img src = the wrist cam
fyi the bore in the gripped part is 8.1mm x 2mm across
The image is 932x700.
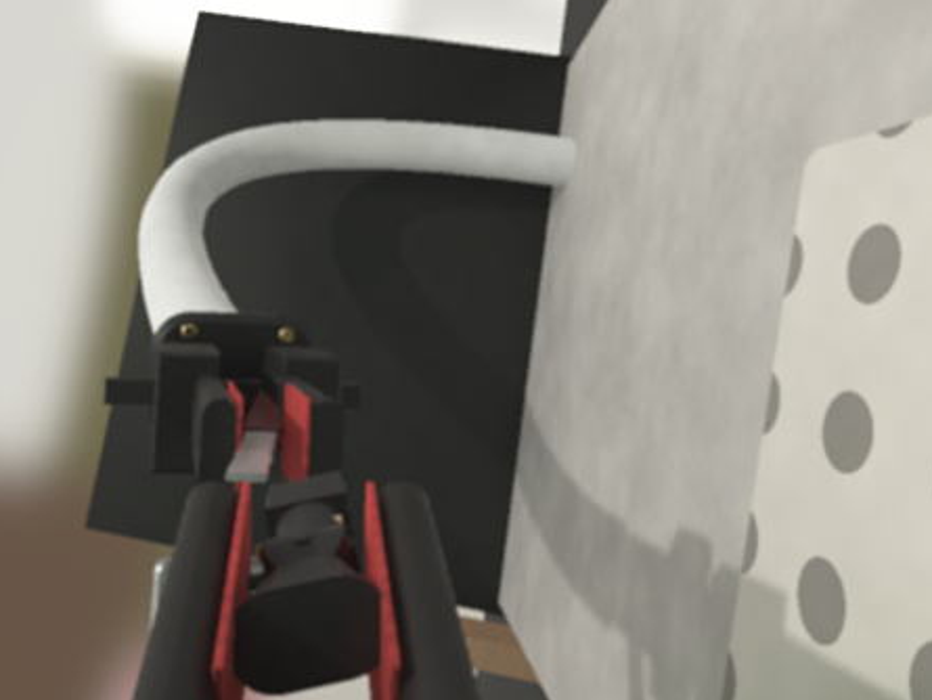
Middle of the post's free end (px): (246, 477)
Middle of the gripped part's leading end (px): (309, 497)
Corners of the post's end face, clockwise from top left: (225, 472), (267, 473), (266, 482), (225, 480)
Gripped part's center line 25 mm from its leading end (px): (309, 543)
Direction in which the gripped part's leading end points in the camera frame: [-0.02, 0.07, 1.00]

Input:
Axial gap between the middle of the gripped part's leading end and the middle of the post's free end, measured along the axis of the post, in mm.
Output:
Can't tell exactly from nearly end-on: about 1 to 16 mm. A side view would help.
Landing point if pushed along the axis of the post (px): (309, 492)

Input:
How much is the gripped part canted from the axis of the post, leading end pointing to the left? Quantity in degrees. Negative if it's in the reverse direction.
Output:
0

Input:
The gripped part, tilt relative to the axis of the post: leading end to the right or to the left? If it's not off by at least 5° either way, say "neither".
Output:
neither

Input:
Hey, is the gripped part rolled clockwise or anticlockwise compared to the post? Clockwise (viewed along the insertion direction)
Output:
Anticlockwise

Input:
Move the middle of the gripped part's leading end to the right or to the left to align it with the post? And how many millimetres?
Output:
11.7 mm left

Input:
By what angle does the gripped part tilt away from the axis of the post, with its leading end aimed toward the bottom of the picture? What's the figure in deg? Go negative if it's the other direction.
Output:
0

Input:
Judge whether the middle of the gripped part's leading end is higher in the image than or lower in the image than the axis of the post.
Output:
Lower

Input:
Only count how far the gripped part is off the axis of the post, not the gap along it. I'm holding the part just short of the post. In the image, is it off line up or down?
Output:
down

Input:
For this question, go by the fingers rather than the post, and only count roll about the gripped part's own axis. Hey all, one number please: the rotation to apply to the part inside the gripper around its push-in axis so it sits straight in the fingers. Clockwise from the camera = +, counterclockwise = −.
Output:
12°

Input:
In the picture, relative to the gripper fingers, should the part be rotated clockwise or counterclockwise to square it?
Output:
It should be rotated clockwise.
